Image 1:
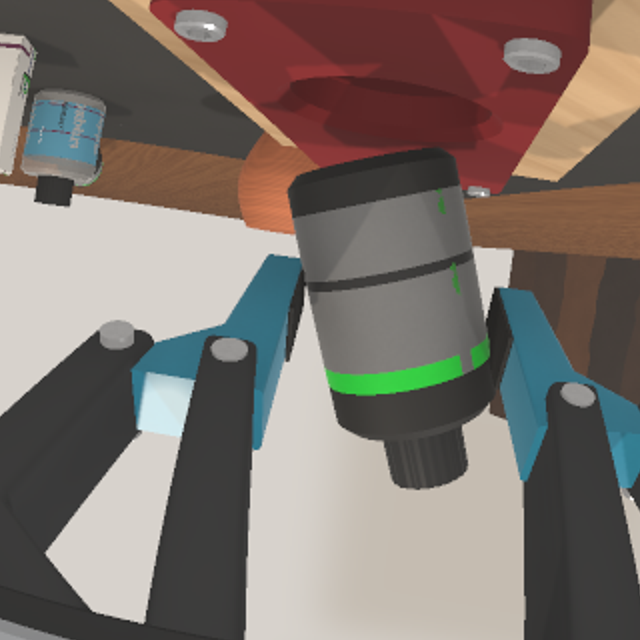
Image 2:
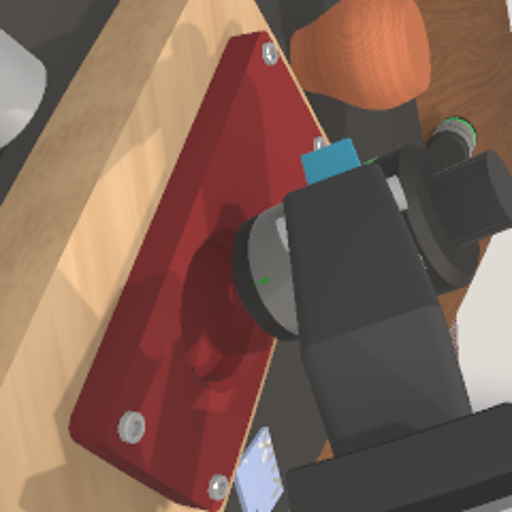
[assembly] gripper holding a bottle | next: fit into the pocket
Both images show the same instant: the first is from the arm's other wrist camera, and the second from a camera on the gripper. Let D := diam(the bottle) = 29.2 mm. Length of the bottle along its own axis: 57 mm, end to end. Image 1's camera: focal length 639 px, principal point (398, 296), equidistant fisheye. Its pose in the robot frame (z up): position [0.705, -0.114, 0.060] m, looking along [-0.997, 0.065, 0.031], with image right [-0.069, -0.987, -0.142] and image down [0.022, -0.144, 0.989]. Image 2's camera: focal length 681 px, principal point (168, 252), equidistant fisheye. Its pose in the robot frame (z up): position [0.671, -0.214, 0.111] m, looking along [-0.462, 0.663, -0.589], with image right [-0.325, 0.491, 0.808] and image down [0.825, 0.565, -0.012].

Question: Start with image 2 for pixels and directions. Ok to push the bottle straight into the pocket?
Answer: No. Swing the bottle's rear end 16.8 degrees down in the image and 11.9 degrees away from the camera, pivoting on its leading end. Shift the bottle 6.9 mm down in the image and 8.0 mm toward the camera. Then slide it straight in.
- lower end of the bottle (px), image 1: (368, 162)
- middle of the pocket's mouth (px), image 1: (388, 113)
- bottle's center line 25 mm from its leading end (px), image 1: (396, 304)
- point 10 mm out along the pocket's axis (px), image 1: (379, 176)
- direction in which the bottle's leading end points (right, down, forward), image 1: [-0.19, -0.97, -0.16]
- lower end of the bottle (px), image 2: (271, 280)
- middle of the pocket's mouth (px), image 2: (227, 310)
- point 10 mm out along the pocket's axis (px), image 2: (268, 312)
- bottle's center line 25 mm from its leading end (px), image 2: (363, 244)
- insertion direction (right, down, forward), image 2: [-0.81, 0.01, 0.59]
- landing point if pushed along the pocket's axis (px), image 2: (246, 280)
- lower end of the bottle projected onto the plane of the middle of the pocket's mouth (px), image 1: (374, 126)

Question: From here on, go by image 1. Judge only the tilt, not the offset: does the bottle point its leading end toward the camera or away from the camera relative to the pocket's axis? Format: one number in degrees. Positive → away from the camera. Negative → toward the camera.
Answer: -6.4
